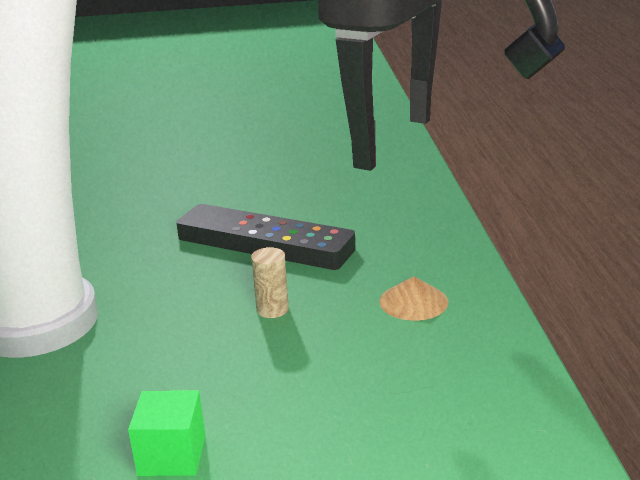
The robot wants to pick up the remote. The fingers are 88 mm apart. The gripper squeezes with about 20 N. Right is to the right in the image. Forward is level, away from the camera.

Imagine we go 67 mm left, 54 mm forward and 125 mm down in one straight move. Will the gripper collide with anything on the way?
Yes
